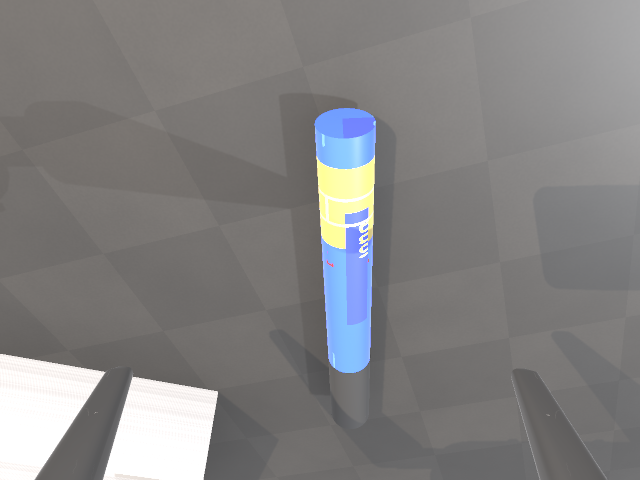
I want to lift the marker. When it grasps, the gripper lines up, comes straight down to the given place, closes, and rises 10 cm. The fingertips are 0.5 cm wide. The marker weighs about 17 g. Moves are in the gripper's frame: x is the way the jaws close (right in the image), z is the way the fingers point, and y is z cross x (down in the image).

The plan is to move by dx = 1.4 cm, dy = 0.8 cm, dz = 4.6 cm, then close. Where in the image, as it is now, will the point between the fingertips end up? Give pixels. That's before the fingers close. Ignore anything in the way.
(366, 268)

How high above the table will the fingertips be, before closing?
0.7 cm

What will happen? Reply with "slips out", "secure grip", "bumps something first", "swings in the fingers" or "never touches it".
secure grip
